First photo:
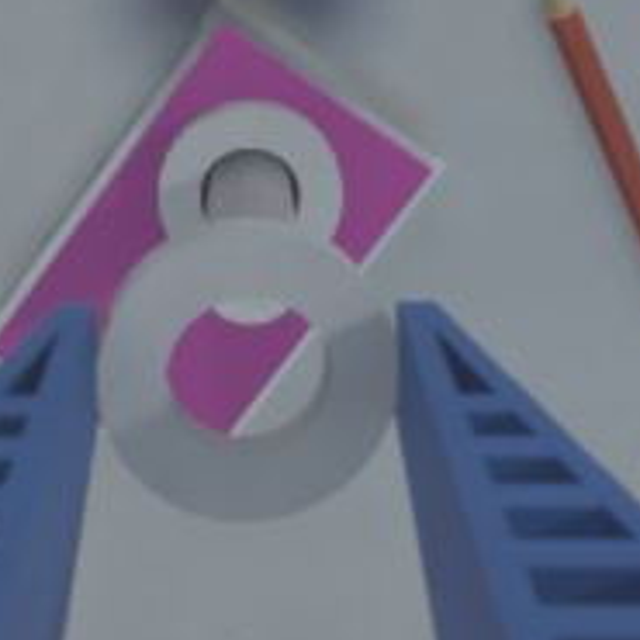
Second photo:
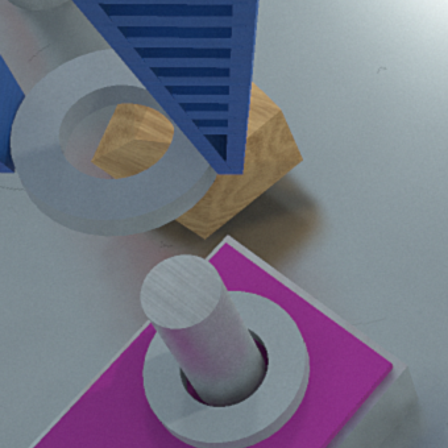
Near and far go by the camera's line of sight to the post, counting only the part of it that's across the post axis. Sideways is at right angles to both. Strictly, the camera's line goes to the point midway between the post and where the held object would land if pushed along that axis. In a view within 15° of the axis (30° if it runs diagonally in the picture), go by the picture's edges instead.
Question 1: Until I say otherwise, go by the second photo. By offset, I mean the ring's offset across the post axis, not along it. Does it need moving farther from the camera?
No.

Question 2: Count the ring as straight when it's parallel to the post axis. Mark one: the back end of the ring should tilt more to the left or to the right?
left

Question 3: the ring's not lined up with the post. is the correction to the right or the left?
to the left
